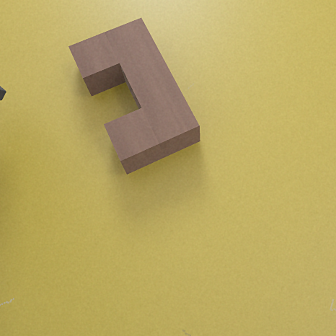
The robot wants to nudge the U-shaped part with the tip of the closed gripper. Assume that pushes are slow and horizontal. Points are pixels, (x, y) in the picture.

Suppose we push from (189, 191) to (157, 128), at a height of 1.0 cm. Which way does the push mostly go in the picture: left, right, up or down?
up

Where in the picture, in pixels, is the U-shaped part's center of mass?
(138, 91)

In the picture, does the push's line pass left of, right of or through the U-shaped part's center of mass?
Through it

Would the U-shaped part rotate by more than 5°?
No.
